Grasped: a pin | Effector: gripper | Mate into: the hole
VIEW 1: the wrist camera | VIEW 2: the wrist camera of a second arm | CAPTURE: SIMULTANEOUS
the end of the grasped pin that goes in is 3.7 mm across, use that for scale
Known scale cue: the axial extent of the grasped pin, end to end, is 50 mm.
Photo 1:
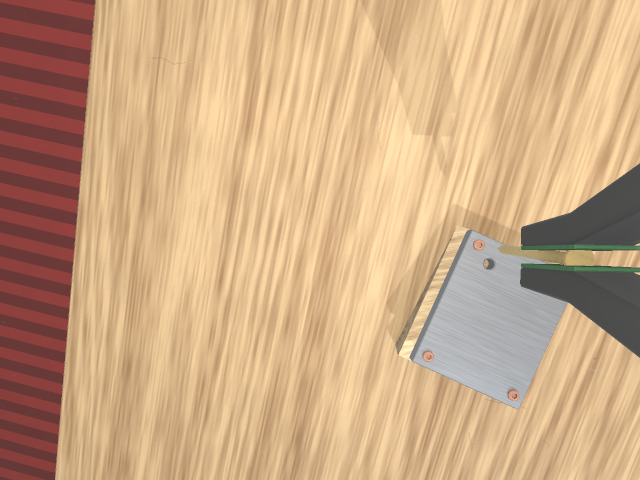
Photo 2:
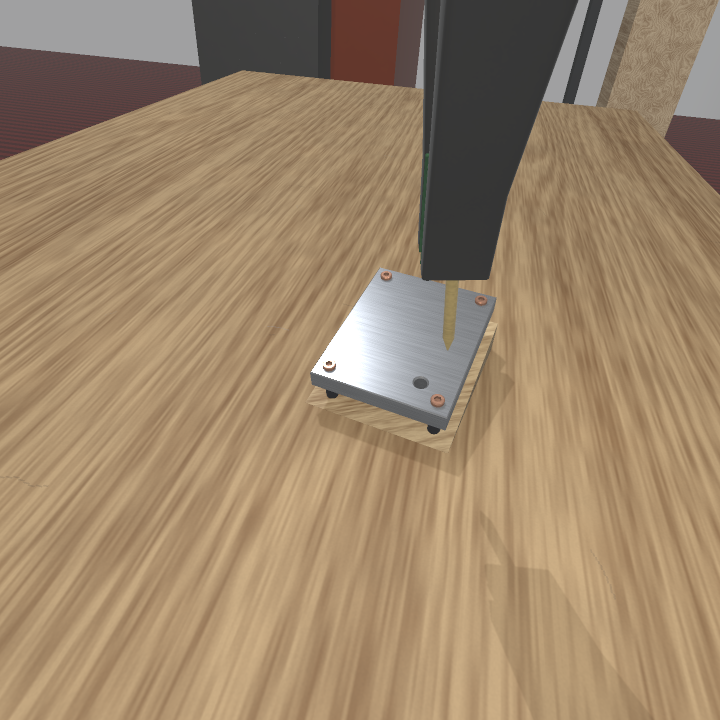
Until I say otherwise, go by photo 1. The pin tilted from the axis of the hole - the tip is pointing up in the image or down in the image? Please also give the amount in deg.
Up, 4 deg
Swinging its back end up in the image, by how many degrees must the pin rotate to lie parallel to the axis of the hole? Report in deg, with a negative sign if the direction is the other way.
4
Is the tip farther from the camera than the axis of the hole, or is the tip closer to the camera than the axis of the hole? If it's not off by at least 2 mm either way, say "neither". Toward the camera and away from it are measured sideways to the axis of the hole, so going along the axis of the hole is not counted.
Closer
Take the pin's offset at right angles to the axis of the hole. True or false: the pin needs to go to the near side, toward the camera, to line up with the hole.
False
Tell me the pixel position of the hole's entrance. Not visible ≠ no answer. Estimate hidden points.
[489, 264]
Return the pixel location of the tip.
[497, 248]
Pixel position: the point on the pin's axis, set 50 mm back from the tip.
[579, 260]
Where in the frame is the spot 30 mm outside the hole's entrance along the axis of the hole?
[520, 266]
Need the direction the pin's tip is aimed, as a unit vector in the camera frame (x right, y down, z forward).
[-0.01, -0.07, 1.00]
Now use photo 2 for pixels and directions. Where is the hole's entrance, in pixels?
[420, 382]
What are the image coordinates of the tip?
[447, 350]
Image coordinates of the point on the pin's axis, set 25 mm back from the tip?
[451, 286]
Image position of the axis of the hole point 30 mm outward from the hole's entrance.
[426, 324]
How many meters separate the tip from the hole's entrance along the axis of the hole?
0.0253 m
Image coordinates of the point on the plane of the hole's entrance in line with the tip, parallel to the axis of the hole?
[440, 397]
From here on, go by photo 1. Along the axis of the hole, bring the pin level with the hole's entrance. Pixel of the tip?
[475, 248]
